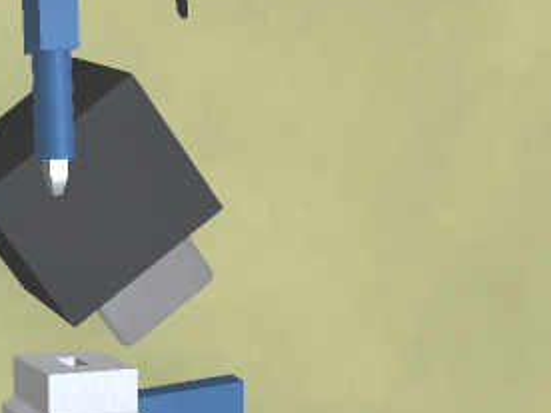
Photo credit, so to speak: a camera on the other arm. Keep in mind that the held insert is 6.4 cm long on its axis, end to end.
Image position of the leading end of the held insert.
[56, 194]
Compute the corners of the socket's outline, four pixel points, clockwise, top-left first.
[55, 358], [74, 357], [90, 364], [70, 366]
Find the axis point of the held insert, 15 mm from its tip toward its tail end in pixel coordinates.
[52, 92]
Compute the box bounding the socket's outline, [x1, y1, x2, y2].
[55, 357, 90, 366]
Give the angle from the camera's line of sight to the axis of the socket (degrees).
79°
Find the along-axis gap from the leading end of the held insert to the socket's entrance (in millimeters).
25.4 mm
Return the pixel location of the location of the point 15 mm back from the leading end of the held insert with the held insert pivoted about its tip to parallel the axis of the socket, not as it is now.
[54, 92]
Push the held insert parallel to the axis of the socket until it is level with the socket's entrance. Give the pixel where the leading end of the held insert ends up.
[59, 362]
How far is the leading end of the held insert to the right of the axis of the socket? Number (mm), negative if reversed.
-1.9
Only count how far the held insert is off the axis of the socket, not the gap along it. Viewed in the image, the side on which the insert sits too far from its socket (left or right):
Left
